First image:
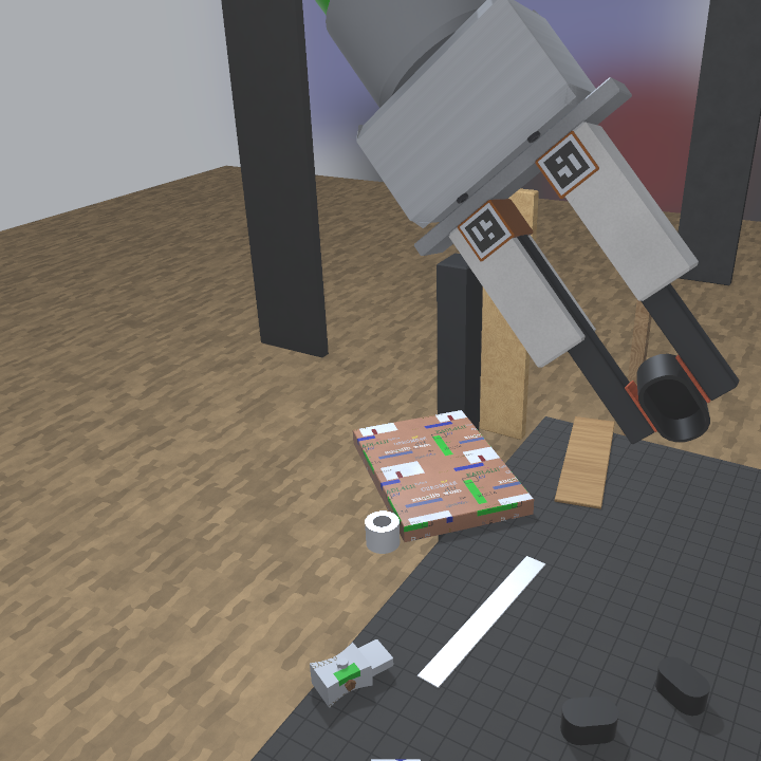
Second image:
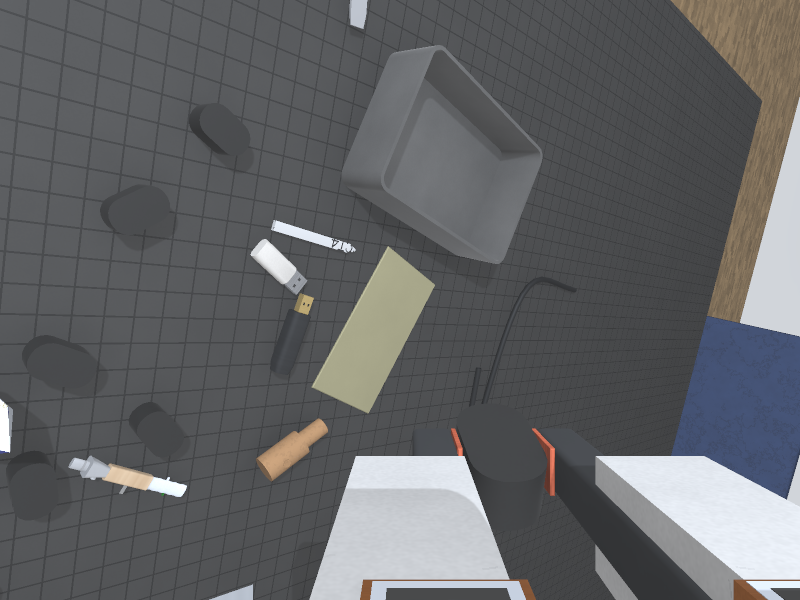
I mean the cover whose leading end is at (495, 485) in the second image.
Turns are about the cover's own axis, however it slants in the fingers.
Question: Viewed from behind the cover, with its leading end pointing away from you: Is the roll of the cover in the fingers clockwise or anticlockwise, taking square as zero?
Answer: anticlockwise
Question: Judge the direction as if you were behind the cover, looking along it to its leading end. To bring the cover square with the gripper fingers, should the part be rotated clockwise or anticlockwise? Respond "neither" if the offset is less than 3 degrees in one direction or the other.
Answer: clockwise
